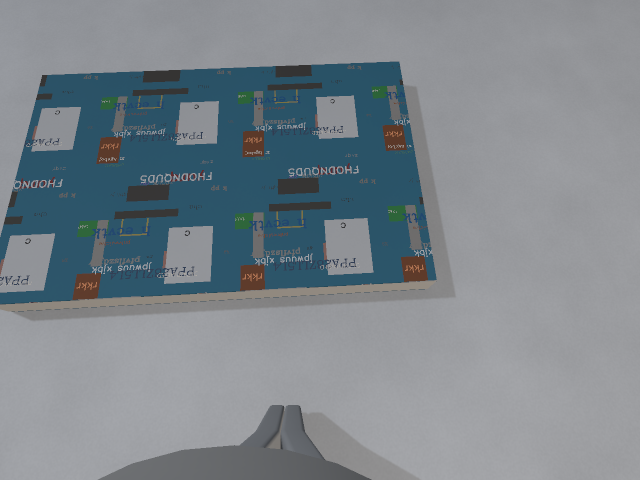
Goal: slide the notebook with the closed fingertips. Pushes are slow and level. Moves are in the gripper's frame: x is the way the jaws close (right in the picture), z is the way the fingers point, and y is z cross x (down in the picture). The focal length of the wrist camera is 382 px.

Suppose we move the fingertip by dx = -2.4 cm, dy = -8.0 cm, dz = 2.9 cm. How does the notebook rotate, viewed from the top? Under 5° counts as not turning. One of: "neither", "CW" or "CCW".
neither
